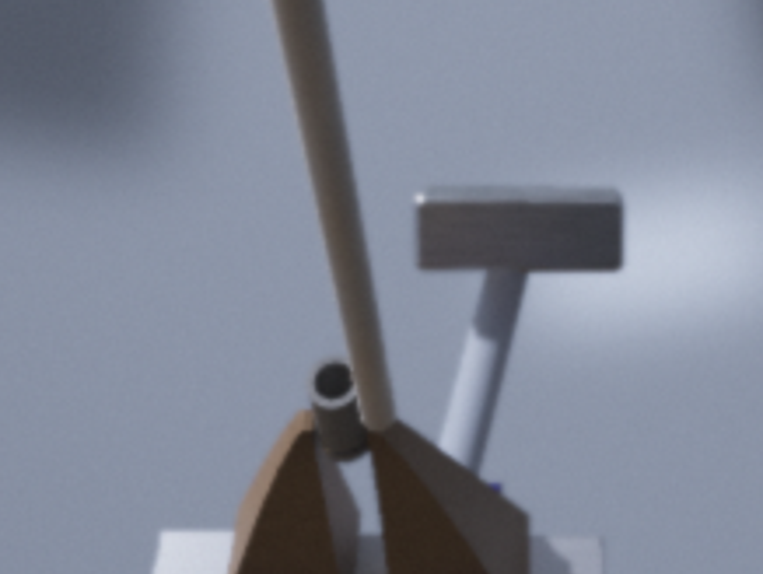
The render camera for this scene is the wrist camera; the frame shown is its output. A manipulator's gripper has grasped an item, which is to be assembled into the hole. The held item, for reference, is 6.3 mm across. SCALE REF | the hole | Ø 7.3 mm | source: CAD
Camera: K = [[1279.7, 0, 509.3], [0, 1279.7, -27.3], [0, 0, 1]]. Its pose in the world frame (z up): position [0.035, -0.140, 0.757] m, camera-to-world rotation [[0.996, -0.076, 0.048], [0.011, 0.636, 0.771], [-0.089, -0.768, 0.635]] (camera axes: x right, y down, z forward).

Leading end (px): [378, 414]
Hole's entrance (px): [334, 380]
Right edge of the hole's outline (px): [353, 375]
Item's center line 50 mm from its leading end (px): [347, 258]
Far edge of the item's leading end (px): [375, 398]
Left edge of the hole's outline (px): [314, 386]
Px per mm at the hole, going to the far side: 5.0
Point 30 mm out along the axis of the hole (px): [312, 293]
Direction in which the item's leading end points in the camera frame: [0.02, 0.71, 0.71]
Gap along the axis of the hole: 1.5 mm
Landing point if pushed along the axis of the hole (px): [379, 418]
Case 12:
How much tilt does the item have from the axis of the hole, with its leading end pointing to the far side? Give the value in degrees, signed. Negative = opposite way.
0
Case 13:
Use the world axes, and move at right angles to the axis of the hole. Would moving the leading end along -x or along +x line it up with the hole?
-x
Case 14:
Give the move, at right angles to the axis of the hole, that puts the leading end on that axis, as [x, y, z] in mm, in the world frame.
[-8.1, 0.8, 7.9]
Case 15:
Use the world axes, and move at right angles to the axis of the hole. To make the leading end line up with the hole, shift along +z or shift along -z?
+z
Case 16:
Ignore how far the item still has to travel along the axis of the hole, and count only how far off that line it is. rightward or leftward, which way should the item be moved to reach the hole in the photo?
leftward
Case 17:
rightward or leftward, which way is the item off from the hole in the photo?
rightward
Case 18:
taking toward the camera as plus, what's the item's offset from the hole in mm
+9.3 mm
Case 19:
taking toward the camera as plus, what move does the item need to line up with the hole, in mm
-9.3 mm
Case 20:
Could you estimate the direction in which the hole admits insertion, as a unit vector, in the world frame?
[0.00, 1.00, -0.10]
